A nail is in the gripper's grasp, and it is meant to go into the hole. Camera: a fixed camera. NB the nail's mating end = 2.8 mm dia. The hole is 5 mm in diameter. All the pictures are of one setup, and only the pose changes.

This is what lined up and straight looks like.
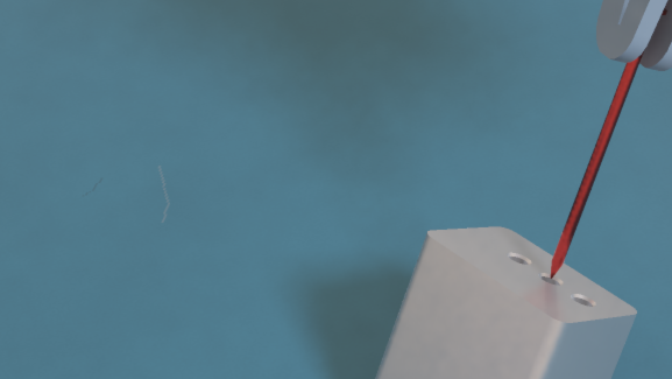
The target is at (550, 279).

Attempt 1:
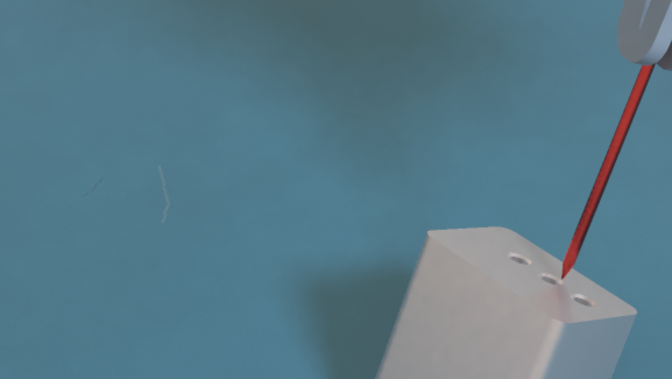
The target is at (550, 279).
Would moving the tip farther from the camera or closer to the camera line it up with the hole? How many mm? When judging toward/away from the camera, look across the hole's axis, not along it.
1.4 mm closer
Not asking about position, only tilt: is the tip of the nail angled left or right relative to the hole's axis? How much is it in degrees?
1° left
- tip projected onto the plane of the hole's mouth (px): (561, 281)
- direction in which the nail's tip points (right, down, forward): [-0.35, 0.91, 0.22]

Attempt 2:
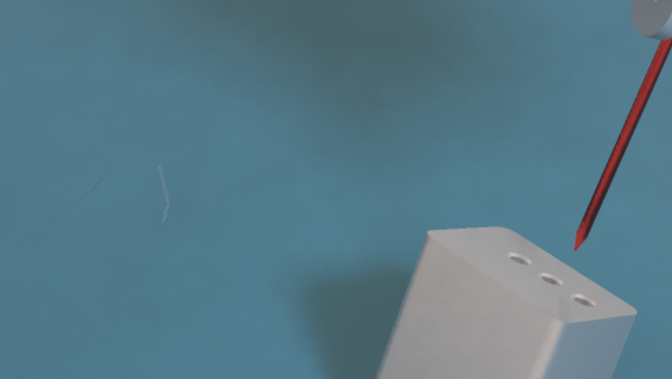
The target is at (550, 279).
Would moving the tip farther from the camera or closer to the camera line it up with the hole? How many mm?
1.1 mm farther
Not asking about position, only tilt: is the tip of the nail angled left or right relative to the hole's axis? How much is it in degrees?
3° left
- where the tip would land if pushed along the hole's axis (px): (561, 284)
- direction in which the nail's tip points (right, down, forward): [-0.36, 0.87, 0.34]

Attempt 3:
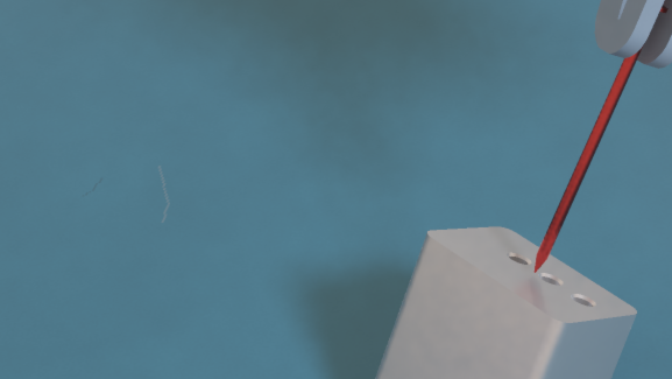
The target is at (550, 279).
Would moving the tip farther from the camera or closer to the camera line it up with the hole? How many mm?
2.1 mm farther
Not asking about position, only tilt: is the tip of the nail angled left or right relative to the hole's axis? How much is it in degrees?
3° left
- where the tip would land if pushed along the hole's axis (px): (533, 275)
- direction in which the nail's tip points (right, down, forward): [-0.39, 0.89, 0.23]

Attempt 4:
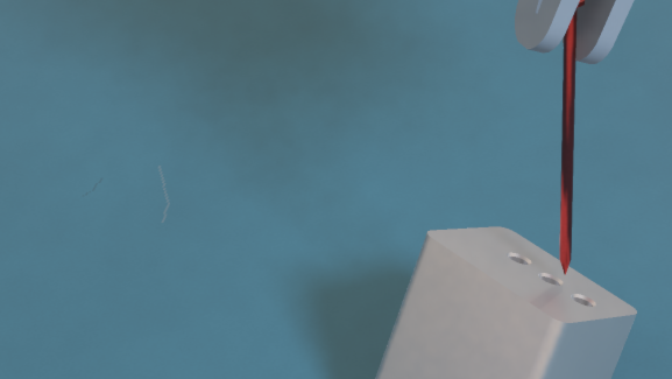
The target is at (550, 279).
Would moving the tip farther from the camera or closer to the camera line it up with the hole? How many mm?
0.6 mm closer
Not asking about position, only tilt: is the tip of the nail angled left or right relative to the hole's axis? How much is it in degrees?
17° right
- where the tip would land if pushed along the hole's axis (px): (561, 282)
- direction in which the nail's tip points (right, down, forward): [0.00, 0.90, 0.43]

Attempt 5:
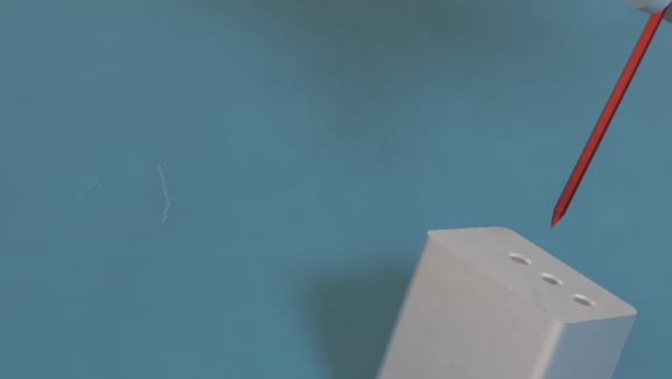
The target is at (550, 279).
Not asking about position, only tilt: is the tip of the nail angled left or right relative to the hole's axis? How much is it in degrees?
6° left
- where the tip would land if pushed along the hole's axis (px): (534, 272)
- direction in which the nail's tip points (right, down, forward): [-0.43, 0.88, 0.21]

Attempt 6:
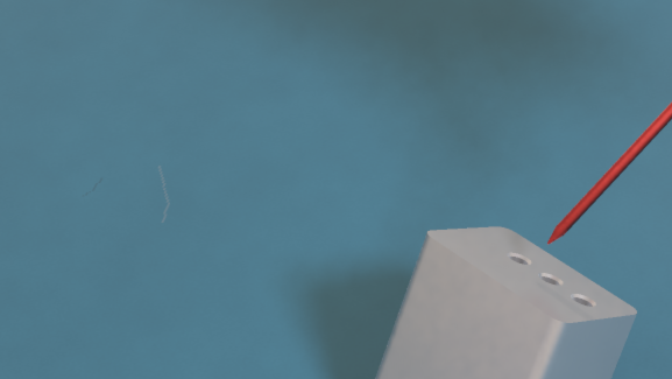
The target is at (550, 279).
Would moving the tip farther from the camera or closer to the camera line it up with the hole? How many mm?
0.5 mm closer
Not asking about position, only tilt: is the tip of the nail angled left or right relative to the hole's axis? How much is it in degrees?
22° left
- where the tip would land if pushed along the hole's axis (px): (536, 273)
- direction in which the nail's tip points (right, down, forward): [-0.68, 0.73, -0.09]
